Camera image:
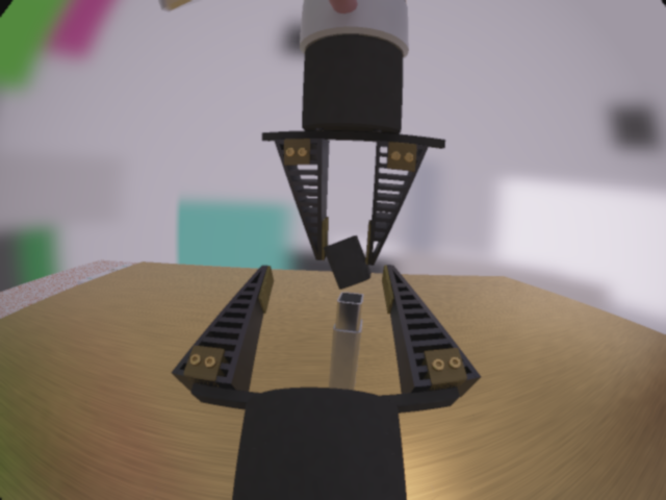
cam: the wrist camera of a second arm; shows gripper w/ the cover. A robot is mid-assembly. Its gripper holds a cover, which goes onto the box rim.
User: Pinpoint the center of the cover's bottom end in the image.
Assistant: [356, 280]
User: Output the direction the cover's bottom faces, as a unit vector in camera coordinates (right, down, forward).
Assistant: [0.36, 0.93, 0.03]
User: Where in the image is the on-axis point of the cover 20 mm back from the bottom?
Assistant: [346, 255]
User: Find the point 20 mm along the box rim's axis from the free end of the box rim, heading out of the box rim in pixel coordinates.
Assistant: [353, 271]
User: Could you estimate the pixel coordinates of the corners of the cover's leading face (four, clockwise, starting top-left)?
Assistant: [344, 282], [371, 272], [370, 279], [338, 290]
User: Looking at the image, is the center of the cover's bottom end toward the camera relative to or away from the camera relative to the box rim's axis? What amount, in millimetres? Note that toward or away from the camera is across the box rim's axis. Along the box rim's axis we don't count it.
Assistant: Can't tell exactly from this view: probably between 8.0 mm toward and 4.0 mm away. I'd look again from closer, or from another side.
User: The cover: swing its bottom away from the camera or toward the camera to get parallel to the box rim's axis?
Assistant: away
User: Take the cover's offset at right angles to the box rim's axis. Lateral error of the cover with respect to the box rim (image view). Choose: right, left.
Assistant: Right
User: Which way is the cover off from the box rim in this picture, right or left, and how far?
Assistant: Right, 2.7 mm
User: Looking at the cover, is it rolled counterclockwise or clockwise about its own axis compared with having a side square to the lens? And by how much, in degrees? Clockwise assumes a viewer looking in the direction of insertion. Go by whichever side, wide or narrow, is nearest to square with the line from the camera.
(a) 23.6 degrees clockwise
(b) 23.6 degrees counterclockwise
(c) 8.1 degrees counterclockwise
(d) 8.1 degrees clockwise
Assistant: d
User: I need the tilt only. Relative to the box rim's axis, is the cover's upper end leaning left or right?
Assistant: left
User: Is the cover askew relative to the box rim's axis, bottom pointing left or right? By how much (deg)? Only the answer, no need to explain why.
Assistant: 25.8 degrees right
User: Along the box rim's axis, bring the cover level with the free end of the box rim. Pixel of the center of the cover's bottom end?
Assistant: [354, 299]
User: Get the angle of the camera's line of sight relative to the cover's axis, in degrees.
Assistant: 81.8
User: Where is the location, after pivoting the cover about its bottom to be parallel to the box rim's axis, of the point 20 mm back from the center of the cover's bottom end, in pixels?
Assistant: [358, 253]
